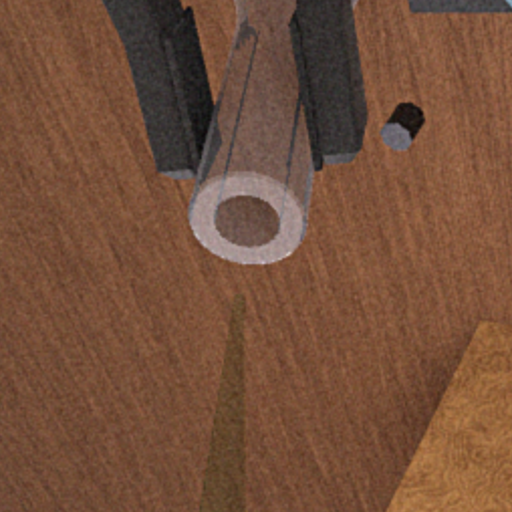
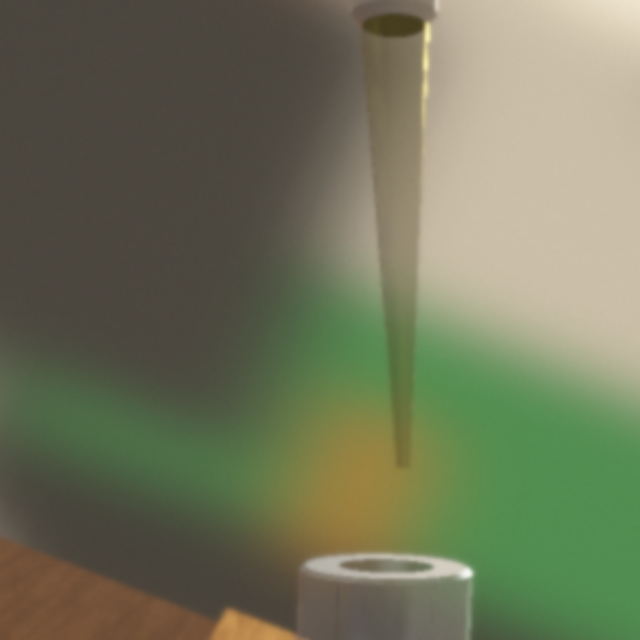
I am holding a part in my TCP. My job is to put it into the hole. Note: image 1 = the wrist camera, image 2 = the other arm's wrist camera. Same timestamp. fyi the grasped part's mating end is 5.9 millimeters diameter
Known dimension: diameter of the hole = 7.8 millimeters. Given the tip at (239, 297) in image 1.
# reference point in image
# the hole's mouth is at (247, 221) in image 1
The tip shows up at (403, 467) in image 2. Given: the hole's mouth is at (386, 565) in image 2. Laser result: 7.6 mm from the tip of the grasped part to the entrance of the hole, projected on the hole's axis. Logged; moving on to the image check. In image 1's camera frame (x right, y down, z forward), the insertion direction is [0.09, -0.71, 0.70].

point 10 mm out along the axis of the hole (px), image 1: (235, 280)
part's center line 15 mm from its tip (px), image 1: (231, 402)
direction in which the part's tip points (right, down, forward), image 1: [0.02, -0.76, 0.65]
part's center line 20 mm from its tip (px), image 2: (398, 236)
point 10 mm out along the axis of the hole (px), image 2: (390, 442)
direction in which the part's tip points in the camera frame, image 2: [0.03, 0.99, -0.11]
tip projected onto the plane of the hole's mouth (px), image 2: (400, 557)
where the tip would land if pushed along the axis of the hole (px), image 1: (248, 253)
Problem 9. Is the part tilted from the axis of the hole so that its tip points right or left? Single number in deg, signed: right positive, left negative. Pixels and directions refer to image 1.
-5
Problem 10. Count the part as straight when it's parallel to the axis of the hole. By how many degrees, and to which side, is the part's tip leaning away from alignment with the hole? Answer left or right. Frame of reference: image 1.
5 degrees, left
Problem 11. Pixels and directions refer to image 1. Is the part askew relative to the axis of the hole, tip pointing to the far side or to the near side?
near side
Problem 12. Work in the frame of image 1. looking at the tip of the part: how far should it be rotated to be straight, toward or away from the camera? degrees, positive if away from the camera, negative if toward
+3°
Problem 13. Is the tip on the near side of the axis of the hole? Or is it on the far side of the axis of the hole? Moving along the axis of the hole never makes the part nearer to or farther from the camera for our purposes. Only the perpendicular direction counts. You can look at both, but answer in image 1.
far side
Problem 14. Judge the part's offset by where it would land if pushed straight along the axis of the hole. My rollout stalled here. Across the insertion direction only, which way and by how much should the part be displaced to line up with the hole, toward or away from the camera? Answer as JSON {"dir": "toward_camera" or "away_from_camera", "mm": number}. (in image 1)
{"dir": "toward_camera", "mm": 4.8}
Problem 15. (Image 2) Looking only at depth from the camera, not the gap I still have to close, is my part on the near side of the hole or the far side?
It's on the far side.
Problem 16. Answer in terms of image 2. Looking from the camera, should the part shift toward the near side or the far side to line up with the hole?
Near side
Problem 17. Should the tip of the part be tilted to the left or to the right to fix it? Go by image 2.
The tip should be tilted to the left.
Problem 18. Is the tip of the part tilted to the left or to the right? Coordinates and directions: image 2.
The tip is tilted to the right.
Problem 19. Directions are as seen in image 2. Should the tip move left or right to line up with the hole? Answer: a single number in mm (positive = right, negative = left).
-1.2
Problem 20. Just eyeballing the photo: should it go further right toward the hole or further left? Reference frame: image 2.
It should go further left.
